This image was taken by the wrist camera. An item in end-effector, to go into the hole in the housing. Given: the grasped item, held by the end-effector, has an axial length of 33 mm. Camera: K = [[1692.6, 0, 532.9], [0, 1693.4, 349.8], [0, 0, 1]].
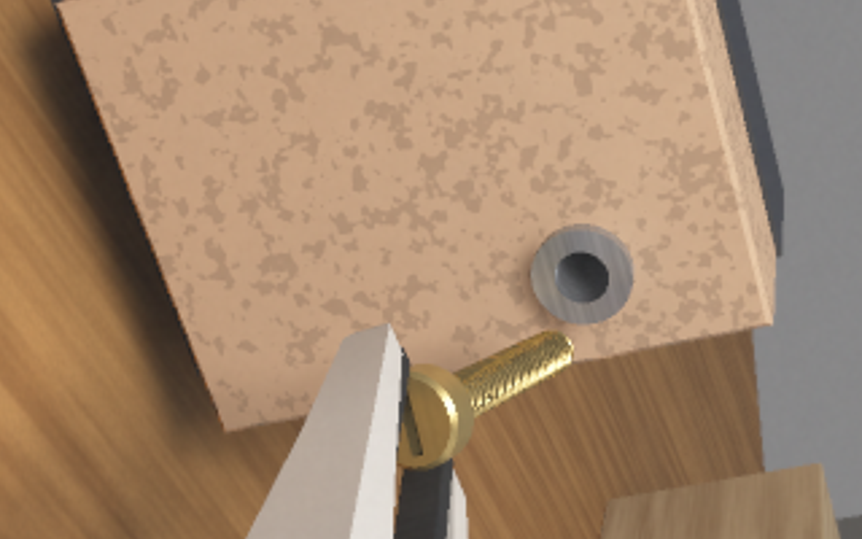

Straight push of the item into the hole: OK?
Not yet. Tilt the item's rear end 19° to the right and 7° further from the camera, pivoting on its tip. Move the item 1 mm to the right and 5 mm nearer to the camera. Then push it straight in.

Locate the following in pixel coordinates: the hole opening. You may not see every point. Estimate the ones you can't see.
(581, 277)

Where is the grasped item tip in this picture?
(554, 350)

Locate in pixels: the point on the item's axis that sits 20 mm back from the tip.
(472, 391)

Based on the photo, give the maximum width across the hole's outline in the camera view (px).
55 px

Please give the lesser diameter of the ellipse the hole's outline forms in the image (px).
50 px

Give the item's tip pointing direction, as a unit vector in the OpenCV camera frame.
[0.41, -0.20, 0.89]

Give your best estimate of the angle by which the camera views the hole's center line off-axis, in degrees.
24°

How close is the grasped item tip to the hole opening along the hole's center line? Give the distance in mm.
10 mm

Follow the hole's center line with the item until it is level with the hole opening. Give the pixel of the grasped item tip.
(564, 315)

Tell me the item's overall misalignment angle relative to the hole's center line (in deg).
20°
